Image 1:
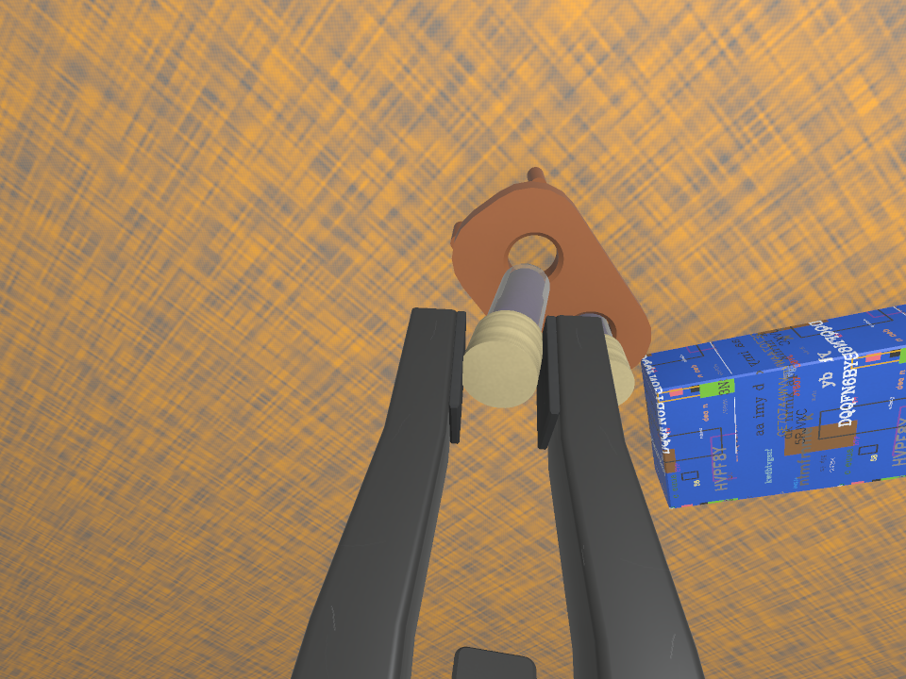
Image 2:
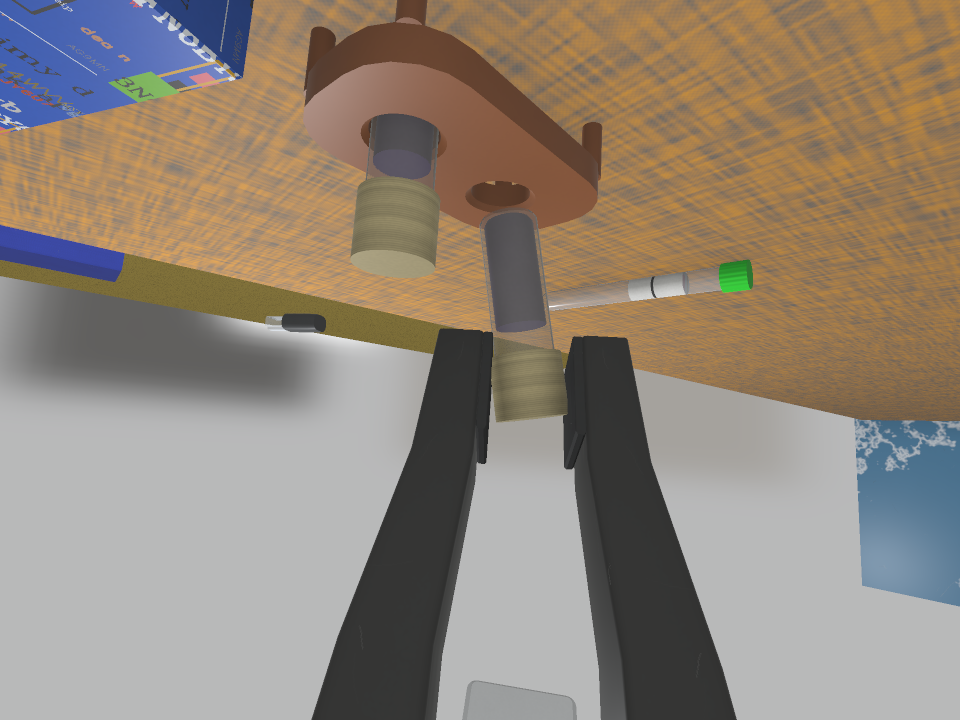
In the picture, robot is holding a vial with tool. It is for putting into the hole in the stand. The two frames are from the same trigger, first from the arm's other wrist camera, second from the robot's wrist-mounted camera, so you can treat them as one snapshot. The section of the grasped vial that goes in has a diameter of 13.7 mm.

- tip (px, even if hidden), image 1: [525, 284]
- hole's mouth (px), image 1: [533, 261]
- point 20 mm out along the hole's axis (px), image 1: [538, 290]
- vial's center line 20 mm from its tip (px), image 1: [516, 316]
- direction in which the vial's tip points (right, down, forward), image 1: [0.24, -0.49, 0.84]
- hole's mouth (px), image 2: [500, 198]
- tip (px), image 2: [507, 219]
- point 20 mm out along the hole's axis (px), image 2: [495, 275]
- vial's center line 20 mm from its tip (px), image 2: [517, 300]
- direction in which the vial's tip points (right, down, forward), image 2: [-0.11, -0.98, 0.15]
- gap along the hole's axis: 7.3 mm
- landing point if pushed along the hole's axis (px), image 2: [509, 190]
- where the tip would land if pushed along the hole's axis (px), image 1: [524, 274]
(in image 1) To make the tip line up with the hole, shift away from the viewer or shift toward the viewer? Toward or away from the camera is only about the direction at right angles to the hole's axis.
toward
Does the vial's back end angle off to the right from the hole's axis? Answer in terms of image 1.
no
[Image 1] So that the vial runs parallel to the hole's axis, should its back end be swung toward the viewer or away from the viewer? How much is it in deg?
2° away
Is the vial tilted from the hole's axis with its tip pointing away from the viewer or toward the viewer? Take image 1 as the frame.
away
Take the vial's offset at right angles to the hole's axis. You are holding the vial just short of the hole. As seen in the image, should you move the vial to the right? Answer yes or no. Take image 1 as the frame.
Yes
